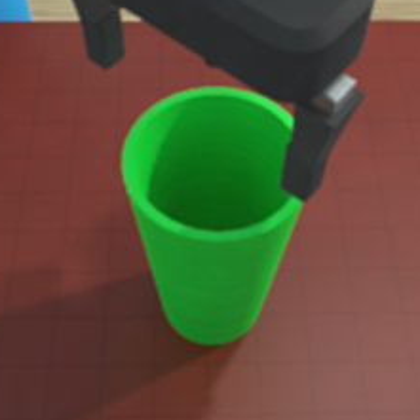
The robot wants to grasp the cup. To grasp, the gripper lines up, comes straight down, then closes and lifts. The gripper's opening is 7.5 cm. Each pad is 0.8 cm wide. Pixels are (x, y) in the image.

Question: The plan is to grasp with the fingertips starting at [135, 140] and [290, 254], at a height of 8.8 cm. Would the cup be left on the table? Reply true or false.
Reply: false
